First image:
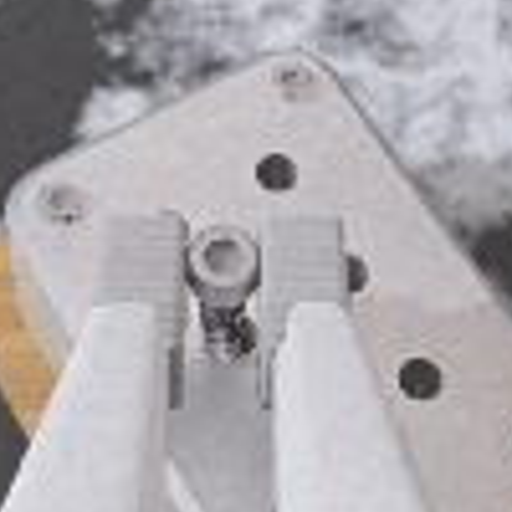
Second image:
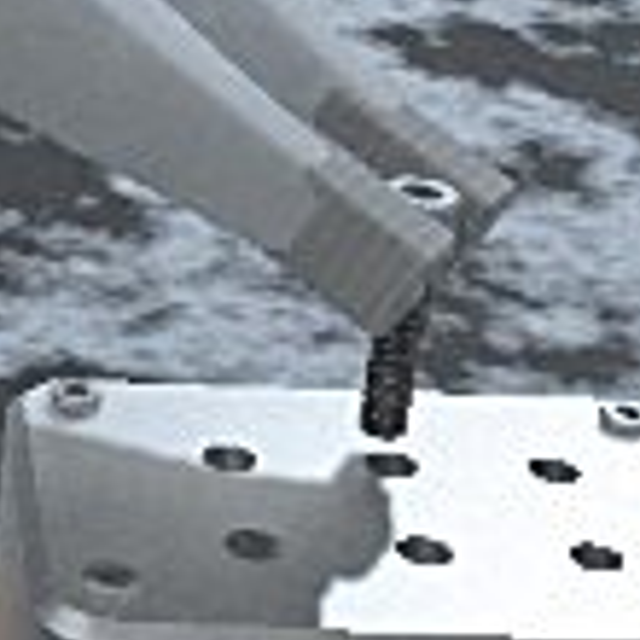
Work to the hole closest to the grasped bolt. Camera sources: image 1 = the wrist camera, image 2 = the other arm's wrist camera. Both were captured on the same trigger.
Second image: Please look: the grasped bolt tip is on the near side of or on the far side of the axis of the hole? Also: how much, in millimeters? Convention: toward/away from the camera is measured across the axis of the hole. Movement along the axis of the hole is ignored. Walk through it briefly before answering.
The second image: tip at (381, 430), hole at (391, 464)
The first image: tip at (222, 344), hole at (236, 335)
Let g be the gap along the axis, d the offset away from the second image's camera, and s the offset to the right in the second image
s ≈ -1.1 mm
In the second image it looks 2.5 mm out along the axis: 0.88 g + 0.48 d = 2.5
In the first image it looks -1.2 mm across the axis (right is positive): -0.91 d - 0.42 s = -1.2
Solving: g = 1.8 mm, d = 1.8 mm
So: 1.8 mm to the far side
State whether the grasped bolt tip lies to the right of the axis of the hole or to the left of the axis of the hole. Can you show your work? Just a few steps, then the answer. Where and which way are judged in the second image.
Tip at (381, 430), hole at (391, 464)
Gap along the axis ≈ 1.8 mm
Pushed straight in, it lands at (378, 450)
Its miss has a component of 15.0 px left
Scale that way ≈ 13.13 px/mm
Offset = 15.0 / 13.13 = 1.1 mm
So: Left
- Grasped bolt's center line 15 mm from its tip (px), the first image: (222, 281)
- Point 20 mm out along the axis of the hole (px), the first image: (250, 248)
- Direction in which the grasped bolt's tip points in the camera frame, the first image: [-0.02, 0.44, 0.90]
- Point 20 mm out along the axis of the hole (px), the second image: (428, 232)
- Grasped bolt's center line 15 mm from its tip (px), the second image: (411, 254)
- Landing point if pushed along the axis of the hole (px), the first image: (221, 351)
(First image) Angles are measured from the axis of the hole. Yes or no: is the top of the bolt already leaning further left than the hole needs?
yes
